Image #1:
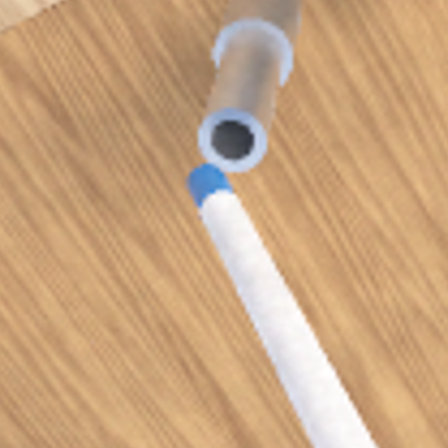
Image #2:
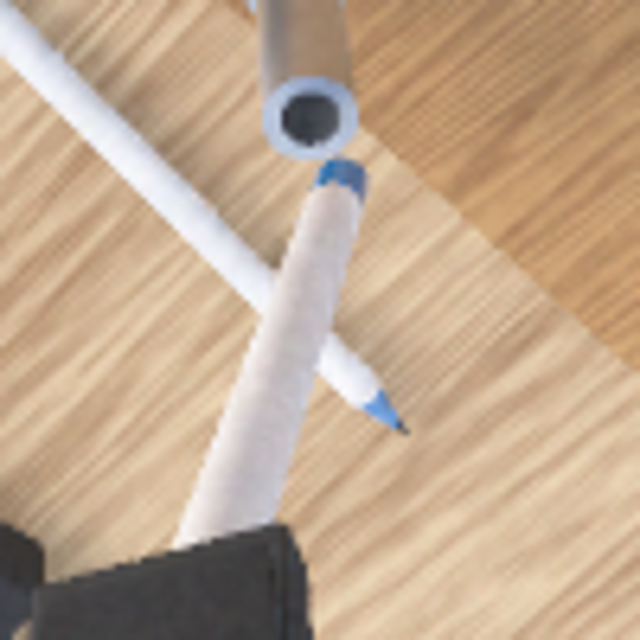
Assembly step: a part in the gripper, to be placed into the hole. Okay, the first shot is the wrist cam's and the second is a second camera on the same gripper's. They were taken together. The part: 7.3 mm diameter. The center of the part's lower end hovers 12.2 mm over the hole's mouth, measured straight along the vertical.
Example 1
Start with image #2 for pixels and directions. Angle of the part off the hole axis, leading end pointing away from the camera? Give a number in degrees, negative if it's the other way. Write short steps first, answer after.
Leading end at [342, 181]
50 mm back along its center line: [305, 293]
If it were straight, that would be at [368, 403]
The difference has a component of 103.9 px nearer to the camera
At about 7.33 px/mm, that's 103.9 / 7.33 = 14.2 mm
Its tail end leans asin(14.2 / 50) = 16° that way, so its leading end points further from the camera
Answer: 16
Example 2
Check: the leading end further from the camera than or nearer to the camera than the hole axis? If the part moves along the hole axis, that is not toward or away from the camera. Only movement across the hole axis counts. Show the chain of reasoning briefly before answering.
Image #2: leading end at [342, 181], hole at [310, 119]
Image #1: leading end at [205, 180], hole at [232, 140]
Let g be the gap along the axis, d the offset away from image #2's camera, and s the offset to the right in image #2
s ≈ 3.4 mm
In image #2 it looks 8.7 mm out along the axis: 0.48 g + 0.88 d - 0.01 s = 8.7
In image #1 it looks -3.0 mm across the axis (right is positive): -1.0 d + 0.09 s = -3.0
Solving: g = 12.1 mm, d = 3.3 mm
Answer: Further
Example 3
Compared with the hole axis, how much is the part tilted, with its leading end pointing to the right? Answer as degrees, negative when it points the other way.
7
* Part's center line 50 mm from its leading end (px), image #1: [264, 294]
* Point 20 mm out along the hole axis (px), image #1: [221, 185]
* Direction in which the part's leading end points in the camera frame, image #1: [-0.32, -0.47, 0.83]
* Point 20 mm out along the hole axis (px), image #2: [317, 193]
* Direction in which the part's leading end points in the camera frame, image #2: [0.15, -0.28, 0.95]
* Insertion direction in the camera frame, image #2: [0.00, -0.53, 0.85]
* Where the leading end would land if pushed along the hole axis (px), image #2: [337, 137]
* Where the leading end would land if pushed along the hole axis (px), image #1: [213, 153]
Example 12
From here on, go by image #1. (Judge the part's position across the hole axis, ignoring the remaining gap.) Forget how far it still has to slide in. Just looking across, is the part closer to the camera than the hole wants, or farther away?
farther away
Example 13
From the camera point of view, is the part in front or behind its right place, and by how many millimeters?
Behind, 3.7 mm
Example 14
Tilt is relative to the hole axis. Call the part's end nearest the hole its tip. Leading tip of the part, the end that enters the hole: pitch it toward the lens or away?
Toward the lens
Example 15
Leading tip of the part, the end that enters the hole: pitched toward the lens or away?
Away
